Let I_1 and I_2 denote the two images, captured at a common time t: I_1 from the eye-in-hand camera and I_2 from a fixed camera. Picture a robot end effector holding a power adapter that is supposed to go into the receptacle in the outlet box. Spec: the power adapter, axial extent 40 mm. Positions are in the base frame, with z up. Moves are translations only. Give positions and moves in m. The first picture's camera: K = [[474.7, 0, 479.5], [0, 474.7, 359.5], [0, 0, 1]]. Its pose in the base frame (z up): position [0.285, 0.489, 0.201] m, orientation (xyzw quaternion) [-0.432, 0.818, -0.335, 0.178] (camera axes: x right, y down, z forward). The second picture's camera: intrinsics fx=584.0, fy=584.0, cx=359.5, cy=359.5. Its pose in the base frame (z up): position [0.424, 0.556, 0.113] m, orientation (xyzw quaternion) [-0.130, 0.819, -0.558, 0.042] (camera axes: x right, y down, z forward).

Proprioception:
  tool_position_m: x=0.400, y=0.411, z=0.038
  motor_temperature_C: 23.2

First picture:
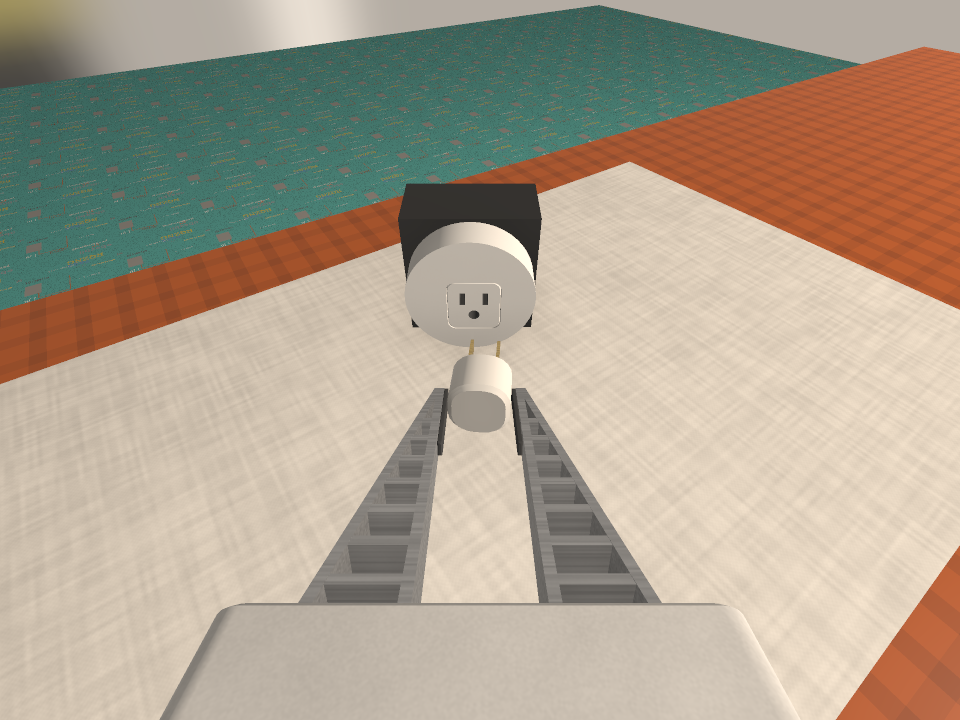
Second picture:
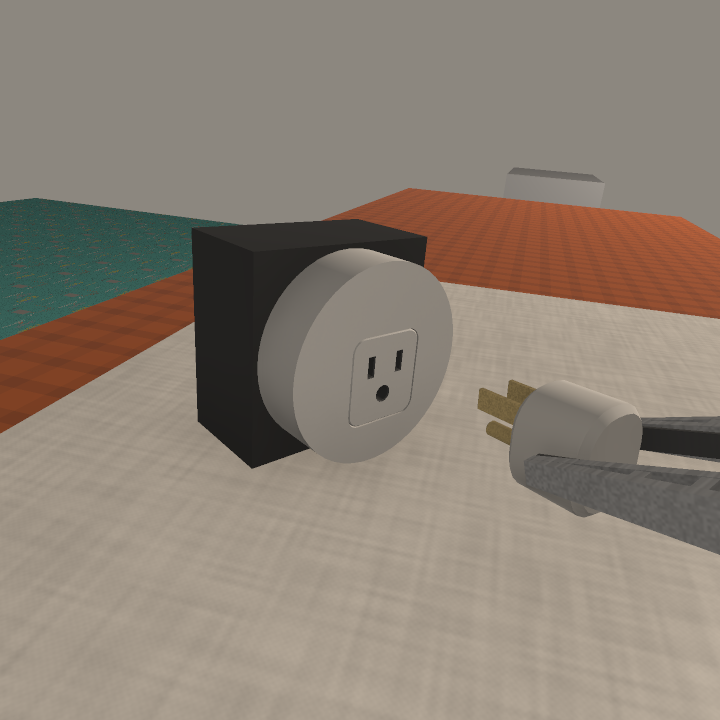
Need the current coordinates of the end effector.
x=0.400, y=0.411, z=0.038
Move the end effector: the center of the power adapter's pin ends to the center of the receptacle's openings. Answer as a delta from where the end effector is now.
x=0.037, y=-0.018, z=-0.004
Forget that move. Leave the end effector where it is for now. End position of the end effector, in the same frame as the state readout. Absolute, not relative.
x=0.400, y=0.411, z=0.038
